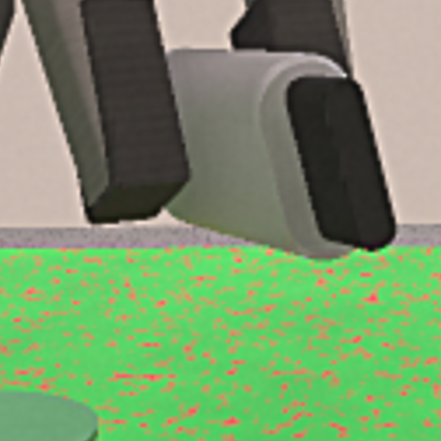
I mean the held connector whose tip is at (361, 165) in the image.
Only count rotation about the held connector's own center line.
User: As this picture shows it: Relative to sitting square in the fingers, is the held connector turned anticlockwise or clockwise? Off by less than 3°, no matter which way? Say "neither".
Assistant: anticlockwise

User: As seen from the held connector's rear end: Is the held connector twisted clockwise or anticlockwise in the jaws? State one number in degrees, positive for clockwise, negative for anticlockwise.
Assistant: 13
